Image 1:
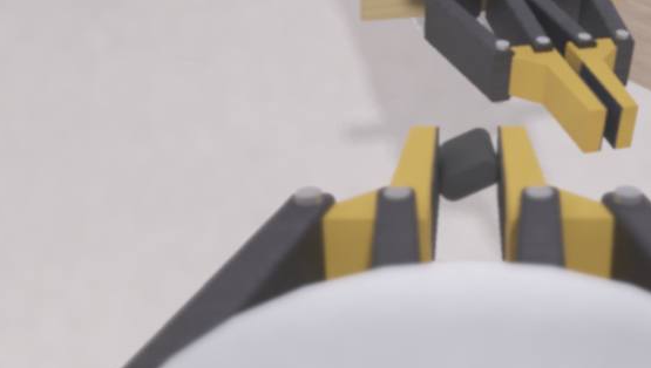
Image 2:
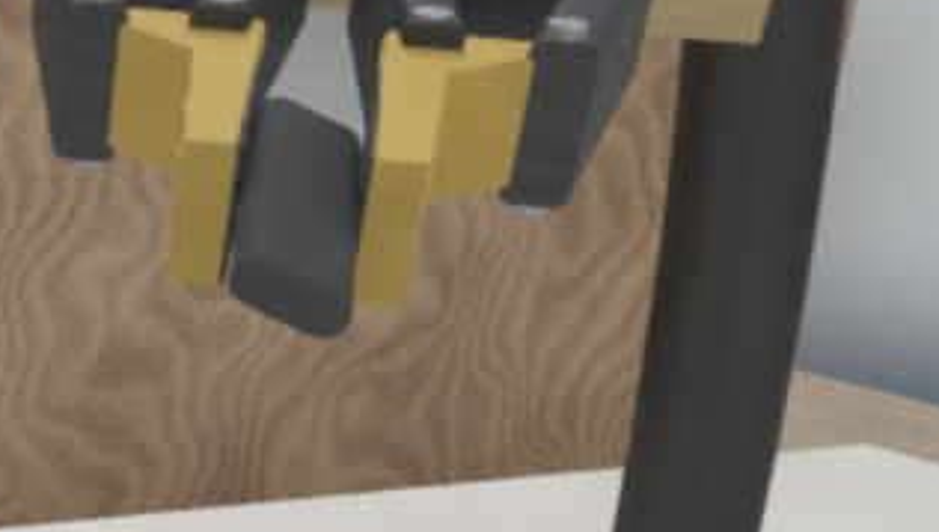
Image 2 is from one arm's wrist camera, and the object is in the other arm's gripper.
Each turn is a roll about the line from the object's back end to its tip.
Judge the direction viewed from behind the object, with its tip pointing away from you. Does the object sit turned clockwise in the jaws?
No
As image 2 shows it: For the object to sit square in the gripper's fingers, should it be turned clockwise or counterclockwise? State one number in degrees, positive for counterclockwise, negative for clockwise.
23.7
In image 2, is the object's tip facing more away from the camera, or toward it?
Toward
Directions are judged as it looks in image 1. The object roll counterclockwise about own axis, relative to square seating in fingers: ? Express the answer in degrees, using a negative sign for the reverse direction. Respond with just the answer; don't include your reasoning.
23.7
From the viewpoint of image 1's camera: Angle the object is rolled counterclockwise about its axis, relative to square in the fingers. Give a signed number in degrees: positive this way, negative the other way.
23.7
